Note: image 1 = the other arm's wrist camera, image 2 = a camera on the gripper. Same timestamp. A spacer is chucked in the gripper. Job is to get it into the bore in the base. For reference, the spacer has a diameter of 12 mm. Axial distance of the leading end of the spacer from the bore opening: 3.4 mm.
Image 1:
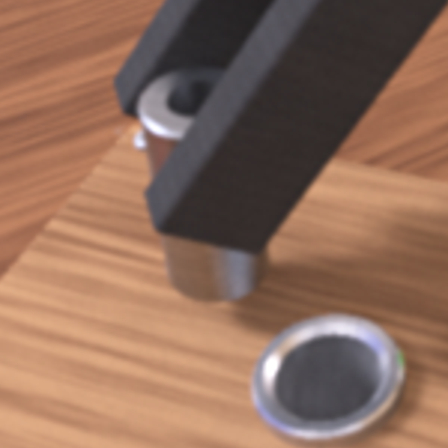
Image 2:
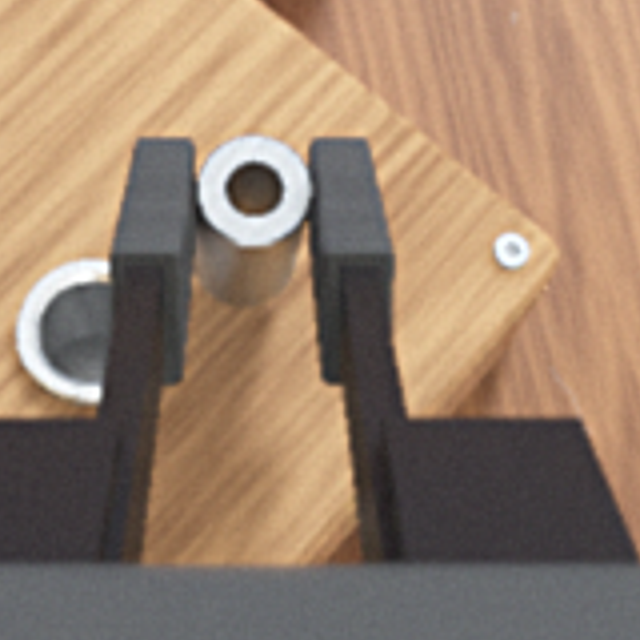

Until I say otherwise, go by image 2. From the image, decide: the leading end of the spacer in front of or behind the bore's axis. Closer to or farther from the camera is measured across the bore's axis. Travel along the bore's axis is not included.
Behind

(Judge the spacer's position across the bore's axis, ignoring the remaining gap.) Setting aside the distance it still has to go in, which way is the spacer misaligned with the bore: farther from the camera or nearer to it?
Farther

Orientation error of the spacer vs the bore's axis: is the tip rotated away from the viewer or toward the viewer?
Away
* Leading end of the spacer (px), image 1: (218, 264)
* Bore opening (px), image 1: (326, 371)
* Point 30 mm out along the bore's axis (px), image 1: (287, 171)
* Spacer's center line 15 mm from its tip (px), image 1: (205, 169)
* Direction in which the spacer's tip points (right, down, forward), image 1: [-0.02, 0.78, 0.62]
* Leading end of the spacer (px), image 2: (244, 257)
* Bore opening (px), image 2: (90, 327)
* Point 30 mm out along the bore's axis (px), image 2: (85, 231)
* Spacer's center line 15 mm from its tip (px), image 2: (250, 218)
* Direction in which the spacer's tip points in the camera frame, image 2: [-0.05, 0.35, 0.94]
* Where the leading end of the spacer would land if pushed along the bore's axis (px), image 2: (242, 267)
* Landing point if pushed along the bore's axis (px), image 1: (223, 284)
